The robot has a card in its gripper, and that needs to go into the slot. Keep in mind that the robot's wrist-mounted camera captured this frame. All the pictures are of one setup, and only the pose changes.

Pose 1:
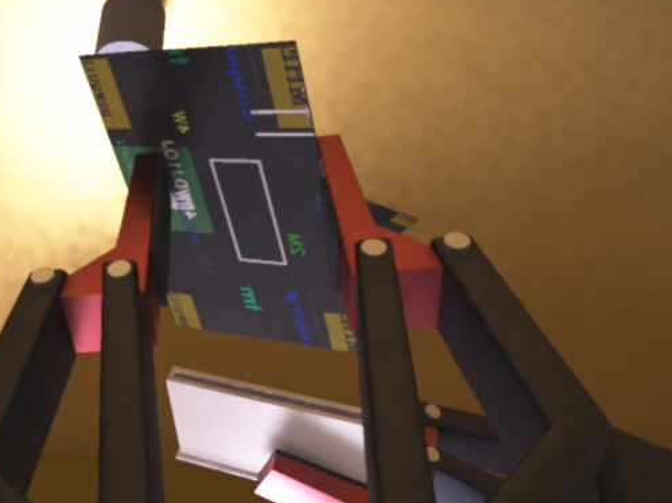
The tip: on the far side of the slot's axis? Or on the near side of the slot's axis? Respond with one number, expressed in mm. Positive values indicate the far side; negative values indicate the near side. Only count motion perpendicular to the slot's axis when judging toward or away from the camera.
4.3
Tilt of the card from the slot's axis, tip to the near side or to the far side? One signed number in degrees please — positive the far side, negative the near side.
-4
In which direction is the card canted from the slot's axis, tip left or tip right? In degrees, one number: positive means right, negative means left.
8
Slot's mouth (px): (265, 394)
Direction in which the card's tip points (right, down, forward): [0.27, 0.81, 0.51]

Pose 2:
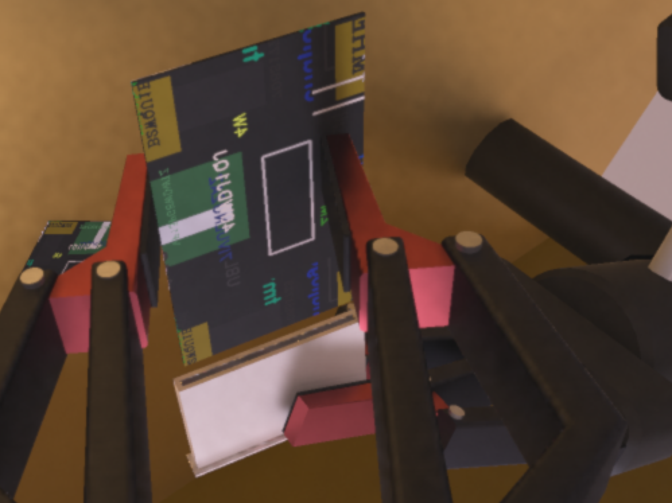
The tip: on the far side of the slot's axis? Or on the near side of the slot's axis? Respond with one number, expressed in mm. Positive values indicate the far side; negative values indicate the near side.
-6.1
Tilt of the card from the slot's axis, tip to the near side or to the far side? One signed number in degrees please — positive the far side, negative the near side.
2
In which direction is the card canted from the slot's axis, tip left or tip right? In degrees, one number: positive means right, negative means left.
-2
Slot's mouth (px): (269, 349)
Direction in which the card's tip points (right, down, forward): [0.13, 0.80, 0.59]

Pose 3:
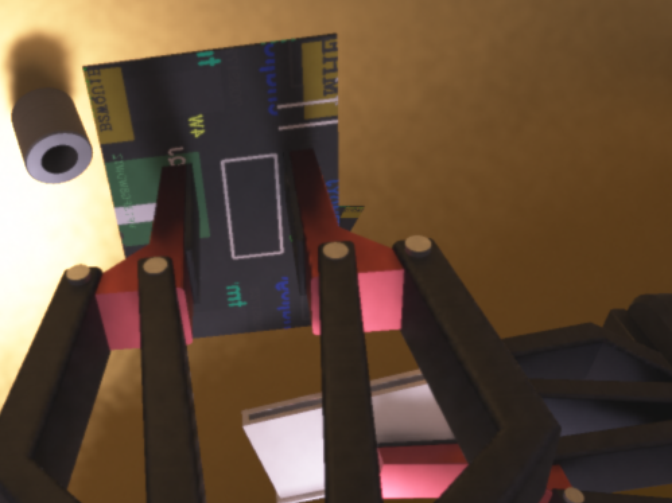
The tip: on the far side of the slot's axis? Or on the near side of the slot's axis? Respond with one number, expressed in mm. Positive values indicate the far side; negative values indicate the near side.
15.1
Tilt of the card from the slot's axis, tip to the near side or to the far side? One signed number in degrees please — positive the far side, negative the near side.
5
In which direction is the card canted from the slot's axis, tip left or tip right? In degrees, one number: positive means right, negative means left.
-14
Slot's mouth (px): (344, 394)
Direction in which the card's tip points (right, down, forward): [0.13, 0.80, 0.59]

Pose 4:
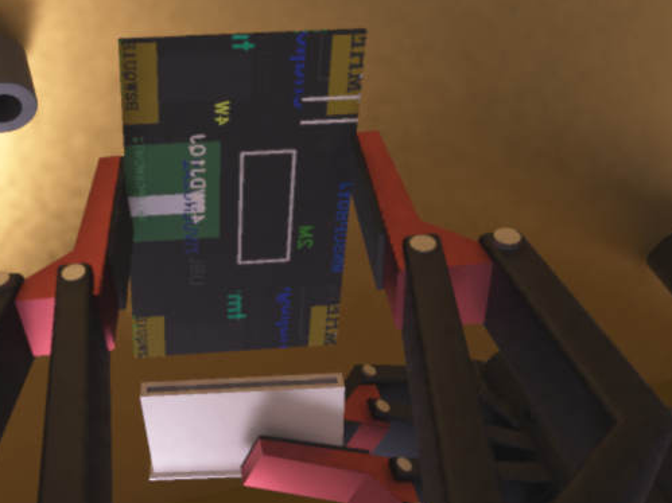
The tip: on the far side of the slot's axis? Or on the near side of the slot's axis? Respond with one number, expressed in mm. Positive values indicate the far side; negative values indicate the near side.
-7.6
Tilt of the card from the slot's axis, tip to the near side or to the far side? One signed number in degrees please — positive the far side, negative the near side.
-7
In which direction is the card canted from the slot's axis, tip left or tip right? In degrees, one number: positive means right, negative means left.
-5
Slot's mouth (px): (240, 384)
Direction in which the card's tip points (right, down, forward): [0.02, 0.89, 0.46]

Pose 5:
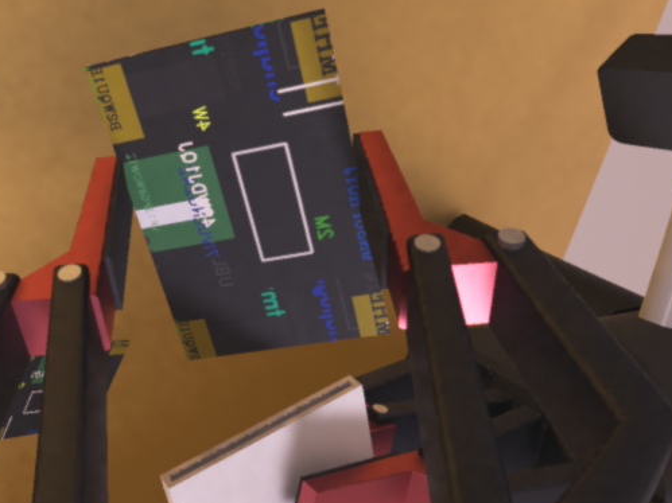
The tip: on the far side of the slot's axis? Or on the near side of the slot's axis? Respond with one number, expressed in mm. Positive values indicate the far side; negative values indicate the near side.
11.2
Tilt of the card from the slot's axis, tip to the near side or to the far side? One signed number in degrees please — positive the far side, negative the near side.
1
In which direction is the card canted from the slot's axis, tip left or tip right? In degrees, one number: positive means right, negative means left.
3
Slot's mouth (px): (264, 428)
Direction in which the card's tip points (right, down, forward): [0.28, 0.86, 0.43]
